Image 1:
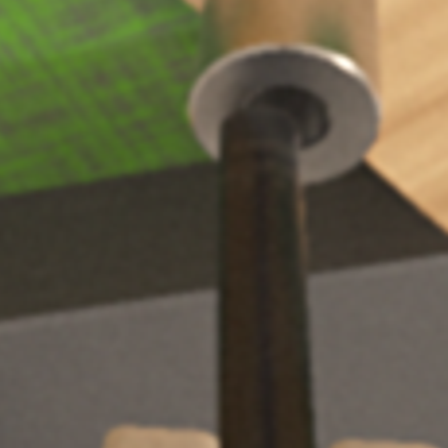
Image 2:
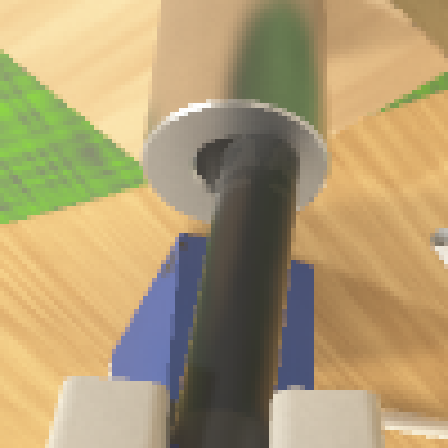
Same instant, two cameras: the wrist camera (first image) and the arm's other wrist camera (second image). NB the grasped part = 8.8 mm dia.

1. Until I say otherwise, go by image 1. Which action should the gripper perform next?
Swing the grasped part's back end 4 degrees left and 4 degrees towards the camera, pivoting on its tip. Shift the grasped part 2.8 mm right and 1.6 mm towards the camera. Then slide it straight in.
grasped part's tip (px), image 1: (258,132)
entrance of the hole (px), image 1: (285,118)
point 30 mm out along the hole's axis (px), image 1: (273,379)
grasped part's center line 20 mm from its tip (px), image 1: (262,304)
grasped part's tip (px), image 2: (261,163)
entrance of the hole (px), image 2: (235,168)
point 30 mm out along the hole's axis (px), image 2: (223,387)
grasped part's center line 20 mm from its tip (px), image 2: (242,295)
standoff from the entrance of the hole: 0.6 mm
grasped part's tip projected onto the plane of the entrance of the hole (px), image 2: (261,159)
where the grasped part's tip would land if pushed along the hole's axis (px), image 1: (259,128)
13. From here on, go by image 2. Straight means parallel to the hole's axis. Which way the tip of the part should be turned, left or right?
It should be turned to the left.
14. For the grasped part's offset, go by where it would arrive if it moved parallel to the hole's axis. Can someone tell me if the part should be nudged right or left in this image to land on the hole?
It should be nudged left.
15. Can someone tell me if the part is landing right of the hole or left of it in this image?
It's landing right of it.
